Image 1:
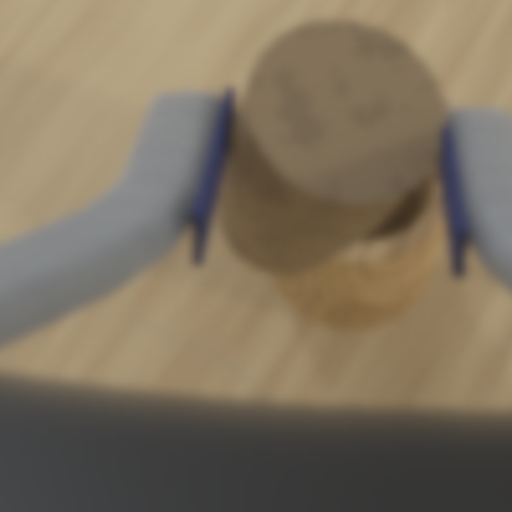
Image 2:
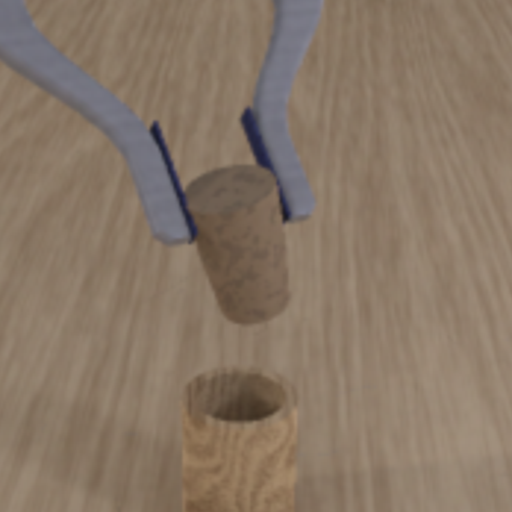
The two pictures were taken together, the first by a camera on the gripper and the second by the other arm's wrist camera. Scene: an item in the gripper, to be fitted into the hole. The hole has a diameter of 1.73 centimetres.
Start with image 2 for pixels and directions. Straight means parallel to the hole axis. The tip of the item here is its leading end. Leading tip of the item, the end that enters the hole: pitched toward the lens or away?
Away
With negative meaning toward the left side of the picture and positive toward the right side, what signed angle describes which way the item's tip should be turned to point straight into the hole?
-11°
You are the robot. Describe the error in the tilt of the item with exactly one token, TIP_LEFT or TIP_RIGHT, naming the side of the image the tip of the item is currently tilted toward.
TIP_RIGHT
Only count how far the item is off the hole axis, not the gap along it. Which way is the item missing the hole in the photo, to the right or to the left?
It's missing it to the right.
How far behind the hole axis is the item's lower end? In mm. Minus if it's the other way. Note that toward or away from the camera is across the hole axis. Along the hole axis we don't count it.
13.3
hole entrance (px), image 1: (362, 173)
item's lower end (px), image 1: (281, 214)
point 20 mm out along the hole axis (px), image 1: (371, 94)
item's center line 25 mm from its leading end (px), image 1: (346, 112)
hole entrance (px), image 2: (240, 396)
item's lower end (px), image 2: (255, 304)
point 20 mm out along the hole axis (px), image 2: (241, 303)
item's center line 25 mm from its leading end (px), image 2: (230, 192)
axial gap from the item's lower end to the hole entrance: 12.6 mm
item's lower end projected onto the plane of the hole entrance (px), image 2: (254, 360)
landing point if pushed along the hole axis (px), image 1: (283, 255)
